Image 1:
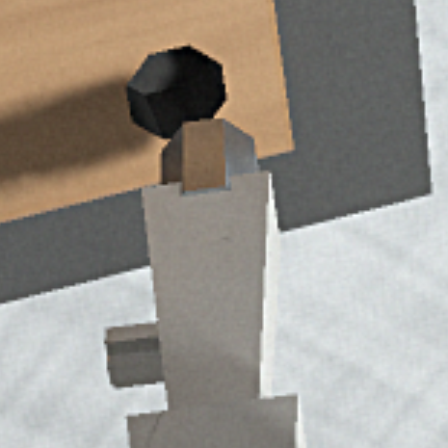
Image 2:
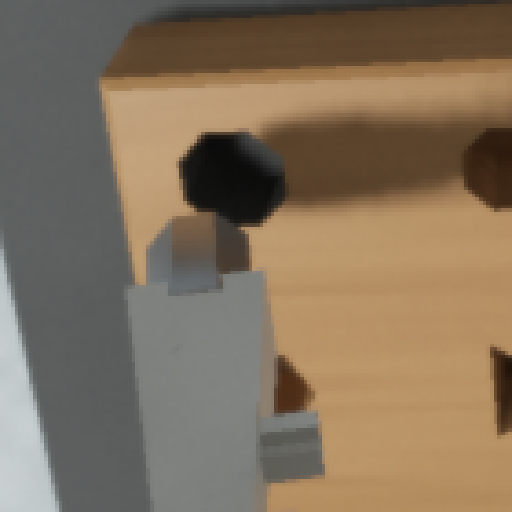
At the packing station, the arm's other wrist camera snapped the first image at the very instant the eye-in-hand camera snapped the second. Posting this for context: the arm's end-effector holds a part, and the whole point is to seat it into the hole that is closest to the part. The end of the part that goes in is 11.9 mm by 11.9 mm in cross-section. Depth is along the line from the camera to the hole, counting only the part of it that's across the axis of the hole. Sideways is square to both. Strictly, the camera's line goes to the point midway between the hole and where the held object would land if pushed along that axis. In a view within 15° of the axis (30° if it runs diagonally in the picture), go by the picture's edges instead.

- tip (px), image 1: (210, 158)
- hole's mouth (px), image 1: (176, 93)
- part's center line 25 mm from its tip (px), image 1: (213, 266)
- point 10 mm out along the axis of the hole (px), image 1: (192, 126)
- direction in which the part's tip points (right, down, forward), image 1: [-0.02, -0.46, 0.89]
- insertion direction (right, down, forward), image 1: [-0.24, -0.45, 0.86]
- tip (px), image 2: (200, 255)
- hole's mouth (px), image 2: (232, 179)
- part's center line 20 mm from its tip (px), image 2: (203, 346)
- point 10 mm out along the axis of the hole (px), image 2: (217, 216)
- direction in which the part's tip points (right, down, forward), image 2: [-0.02, -0.46, 0.89]
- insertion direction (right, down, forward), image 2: [0.20, -0.46, 0.87]
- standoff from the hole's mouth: 19.4 mm
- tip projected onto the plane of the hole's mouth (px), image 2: (231, 181)
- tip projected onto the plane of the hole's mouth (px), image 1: (177, 91)

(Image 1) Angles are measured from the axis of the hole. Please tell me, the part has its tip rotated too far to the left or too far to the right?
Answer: Too far to the right.

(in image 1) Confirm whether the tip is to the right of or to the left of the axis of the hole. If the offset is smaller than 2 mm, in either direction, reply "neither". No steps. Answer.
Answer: neither
